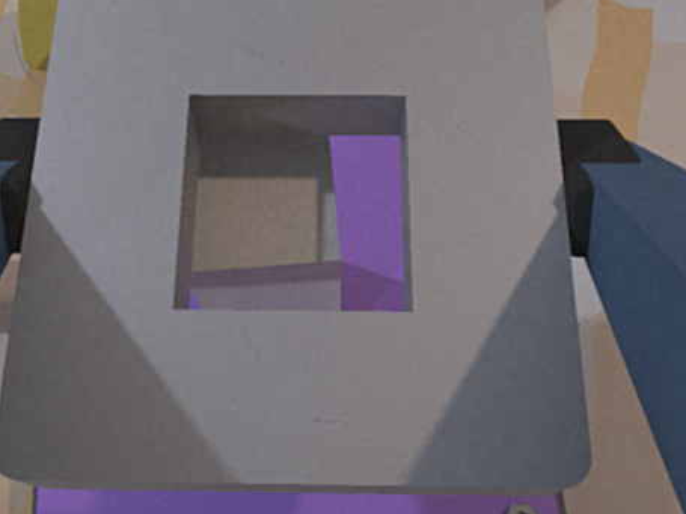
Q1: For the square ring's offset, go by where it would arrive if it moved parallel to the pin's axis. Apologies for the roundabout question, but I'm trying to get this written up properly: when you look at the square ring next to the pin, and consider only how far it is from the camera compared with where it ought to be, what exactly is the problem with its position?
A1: It's too close to the camera
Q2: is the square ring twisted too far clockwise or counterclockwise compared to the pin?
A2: clockwise
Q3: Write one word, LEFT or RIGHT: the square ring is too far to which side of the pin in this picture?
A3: RIGHT
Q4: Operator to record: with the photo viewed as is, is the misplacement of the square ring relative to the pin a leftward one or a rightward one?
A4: Rightward
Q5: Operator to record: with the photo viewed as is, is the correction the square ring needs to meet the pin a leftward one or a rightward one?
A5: Leftward
